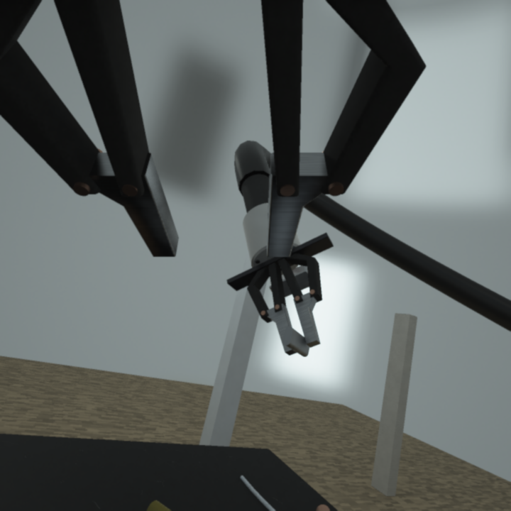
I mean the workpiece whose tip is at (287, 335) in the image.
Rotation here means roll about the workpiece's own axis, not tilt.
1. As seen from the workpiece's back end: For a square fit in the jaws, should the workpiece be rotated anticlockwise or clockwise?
clockwise

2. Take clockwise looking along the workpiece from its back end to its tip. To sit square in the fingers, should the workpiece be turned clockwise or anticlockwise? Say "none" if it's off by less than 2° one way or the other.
clockwise

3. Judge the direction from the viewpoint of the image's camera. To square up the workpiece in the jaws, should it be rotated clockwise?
no

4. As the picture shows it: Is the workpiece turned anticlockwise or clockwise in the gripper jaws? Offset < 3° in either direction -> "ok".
clockwise
